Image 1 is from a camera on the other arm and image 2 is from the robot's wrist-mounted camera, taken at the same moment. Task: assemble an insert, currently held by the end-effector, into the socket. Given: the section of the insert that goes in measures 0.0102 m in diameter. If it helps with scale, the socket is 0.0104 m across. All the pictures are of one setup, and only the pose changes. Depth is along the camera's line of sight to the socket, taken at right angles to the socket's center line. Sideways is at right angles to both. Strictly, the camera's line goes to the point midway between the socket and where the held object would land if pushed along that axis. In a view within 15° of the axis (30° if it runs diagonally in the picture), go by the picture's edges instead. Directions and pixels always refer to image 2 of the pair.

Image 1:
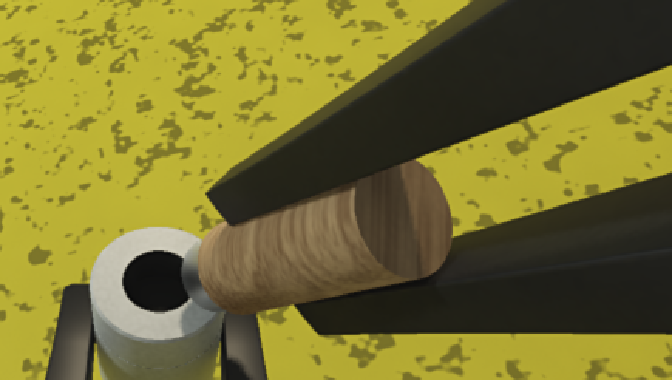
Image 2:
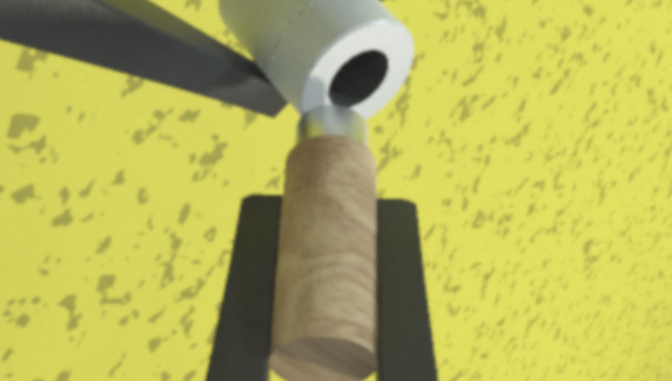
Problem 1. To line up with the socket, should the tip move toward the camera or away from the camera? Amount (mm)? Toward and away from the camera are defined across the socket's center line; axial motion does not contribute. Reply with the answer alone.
Toward, 0.2 mm

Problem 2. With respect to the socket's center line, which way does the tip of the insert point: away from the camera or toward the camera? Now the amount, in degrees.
Away, 17.8°

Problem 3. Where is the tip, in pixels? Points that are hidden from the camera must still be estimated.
(332, 128)

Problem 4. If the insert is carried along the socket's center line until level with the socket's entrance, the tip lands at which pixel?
(320, 114)

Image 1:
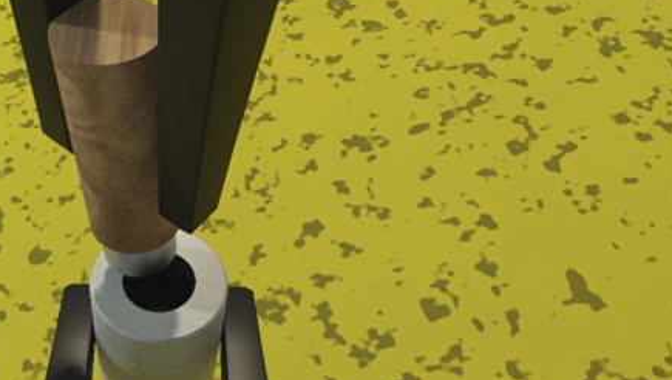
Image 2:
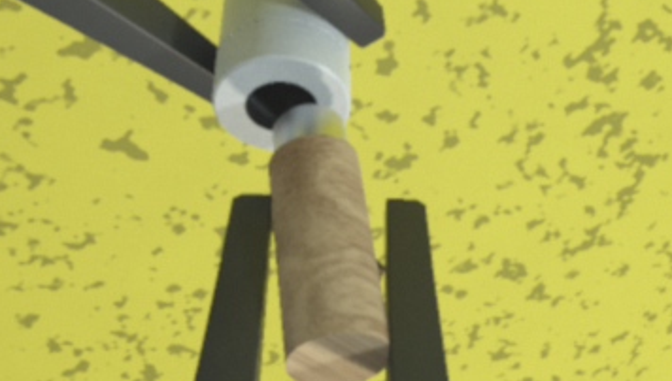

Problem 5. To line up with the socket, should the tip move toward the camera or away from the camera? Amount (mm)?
Toward, 0.5 mm

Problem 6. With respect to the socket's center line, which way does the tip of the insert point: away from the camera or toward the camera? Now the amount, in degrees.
Away, 0.6°

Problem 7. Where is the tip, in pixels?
(308, 128)

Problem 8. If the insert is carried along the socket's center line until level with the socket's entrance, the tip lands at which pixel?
(309, 110)

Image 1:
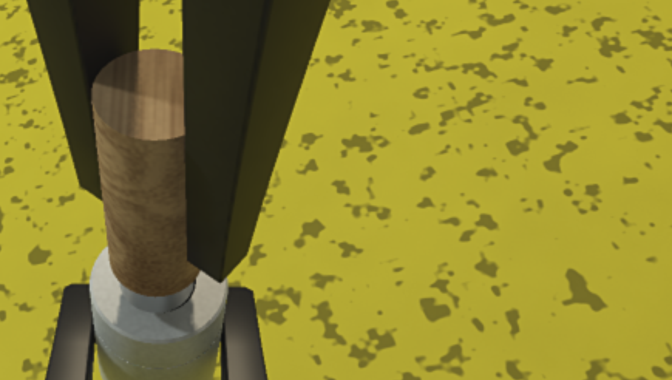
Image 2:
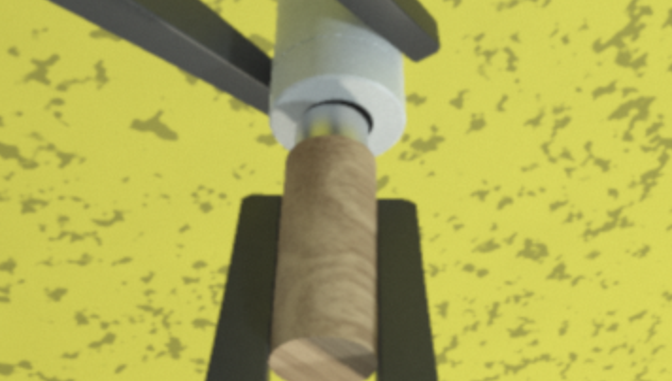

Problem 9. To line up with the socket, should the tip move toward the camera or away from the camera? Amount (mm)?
Away, 1.4 mm

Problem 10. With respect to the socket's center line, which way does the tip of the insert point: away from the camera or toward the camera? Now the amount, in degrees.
Away, 2.3°

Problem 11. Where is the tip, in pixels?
(332, 128)

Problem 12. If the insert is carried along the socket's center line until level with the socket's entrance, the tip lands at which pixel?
(332, 116)

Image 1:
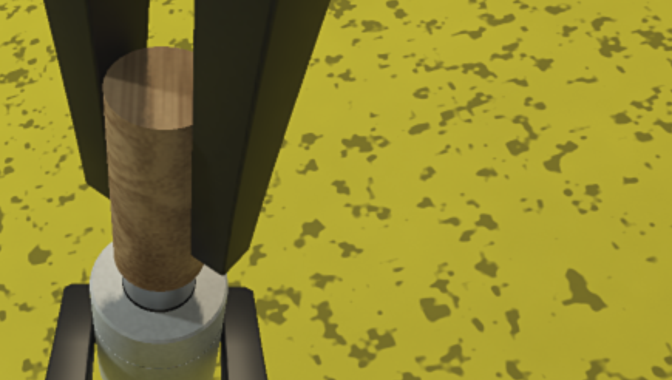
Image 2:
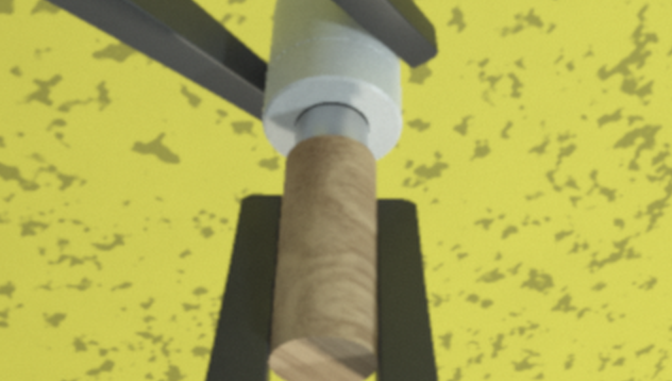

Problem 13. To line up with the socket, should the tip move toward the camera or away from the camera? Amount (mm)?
0.0 mm

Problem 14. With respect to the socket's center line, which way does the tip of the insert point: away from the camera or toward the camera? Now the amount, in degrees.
0.0°

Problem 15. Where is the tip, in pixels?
(332, 128)

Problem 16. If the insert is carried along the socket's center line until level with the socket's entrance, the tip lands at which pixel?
(332, 127)
